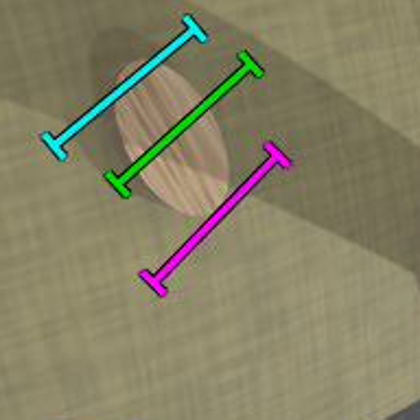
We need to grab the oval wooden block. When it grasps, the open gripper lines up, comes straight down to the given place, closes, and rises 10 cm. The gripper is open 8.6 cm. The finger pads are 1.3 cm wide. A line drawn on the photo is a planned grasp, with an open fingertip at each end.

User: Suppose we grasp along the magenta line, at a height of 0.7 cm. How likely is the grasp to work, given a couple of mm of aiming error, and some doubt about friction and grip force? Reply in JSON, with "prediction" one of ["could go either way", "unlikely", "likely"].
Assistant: {"prediction": "unlikely"}
